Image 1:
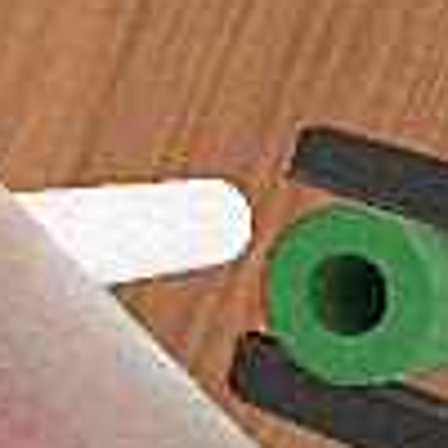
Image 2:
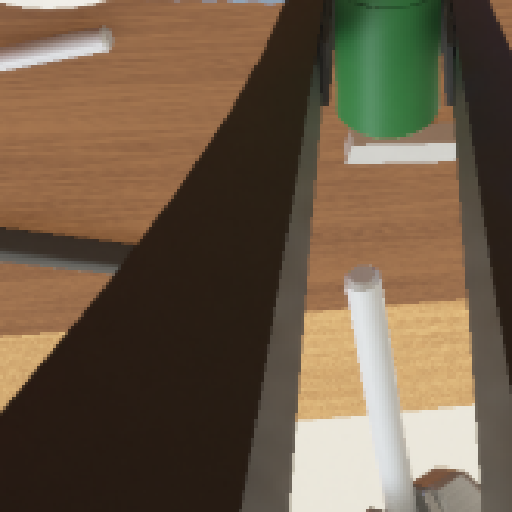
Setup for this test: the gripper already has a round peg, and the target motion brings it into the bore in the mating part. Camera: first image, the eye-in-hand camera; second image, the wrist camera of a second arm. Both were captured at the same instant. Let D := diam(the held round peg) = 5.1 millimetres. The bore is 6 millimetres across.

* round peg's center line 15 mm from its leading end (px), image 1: (112, 234)
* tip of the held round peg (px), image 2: (361, 274)
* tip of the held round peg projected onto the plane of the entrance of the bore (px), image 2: (360, 97)
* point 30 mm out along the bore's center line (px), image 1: (240, 291)
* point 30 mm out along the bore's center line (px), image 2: (386, 287)

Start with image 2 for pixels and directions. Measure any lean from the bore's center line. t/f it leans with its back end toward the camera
false
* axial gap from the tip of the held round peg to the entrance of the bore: 30.1 mm
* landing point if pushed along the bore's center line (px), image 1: (325, 236)
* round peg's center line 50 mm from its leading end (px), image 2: (398, 496)
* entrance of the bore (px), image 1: (347, 294)

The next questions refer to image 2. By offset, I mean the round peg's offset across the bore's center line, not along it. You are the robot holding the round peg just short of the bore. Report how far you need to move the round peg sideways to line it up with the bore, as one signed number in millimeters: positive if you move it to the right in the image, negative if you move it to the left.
+3.4 mm

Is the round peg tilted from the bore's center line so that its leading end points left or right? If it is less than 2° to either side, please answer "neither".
left

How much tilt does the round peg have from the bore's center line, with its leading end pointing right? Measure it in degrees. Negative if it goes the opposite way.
-6

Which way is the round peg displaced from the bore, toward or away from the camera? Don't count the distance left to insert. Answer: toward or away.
away

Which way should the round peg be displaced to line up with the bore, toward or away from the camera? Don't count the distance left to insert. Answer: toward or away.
toward
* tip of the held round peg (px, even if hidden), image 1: (215, 221)
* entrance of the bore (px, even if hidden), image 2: (387, 109)
